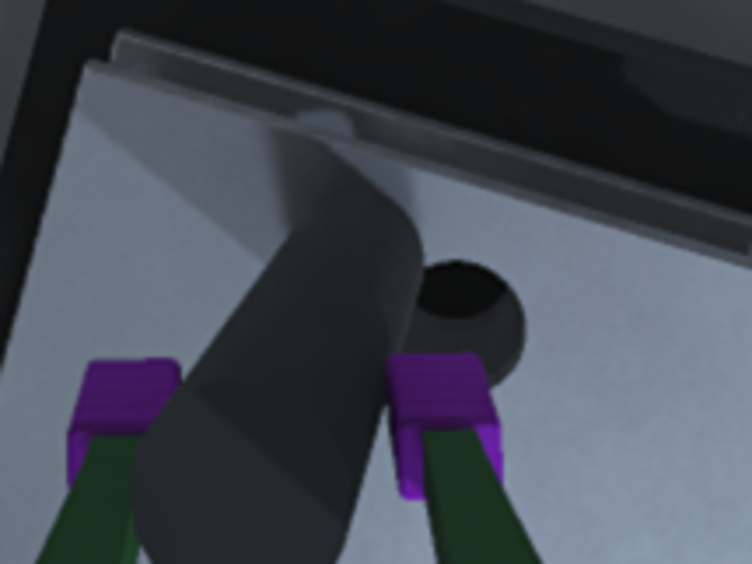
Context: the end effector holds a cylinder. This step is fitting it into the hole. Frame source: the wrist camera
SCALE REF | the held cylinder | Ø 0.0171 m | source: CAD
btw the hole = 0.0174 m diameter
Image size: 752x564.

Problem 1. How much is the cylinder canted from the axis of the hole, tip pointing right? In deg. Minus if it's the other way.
4
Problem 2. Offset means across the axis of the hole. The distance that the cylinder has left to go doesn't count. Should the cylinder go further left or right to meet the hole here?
right
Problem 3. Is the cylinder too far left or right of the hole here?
left
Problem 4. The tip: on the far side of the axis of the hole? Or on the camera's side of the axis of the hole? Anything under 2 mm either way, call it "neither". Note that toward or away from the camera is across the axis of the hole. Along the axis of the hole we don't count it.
camera's side
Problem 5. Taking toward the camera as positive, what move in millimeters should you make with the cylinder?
-8.7 mm
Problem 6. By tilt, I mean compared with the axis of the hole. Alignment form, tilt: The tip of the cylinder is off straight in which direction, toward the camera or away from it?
The tip is off straight by 6° away from the camera.
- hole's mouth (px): (457, 328)
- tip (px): (357, 257)
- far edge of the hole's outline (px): (456, 396)
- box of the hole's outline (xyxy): [389, 260, 526, 396]
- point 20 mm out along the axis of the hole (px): (462, 393)
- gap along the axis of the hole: 1.2 mm
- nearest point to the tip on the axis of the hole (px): (458, 331)
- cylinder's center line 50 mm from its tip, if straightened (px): (336, 428)
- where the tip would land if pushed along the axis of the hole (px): (357, 254)
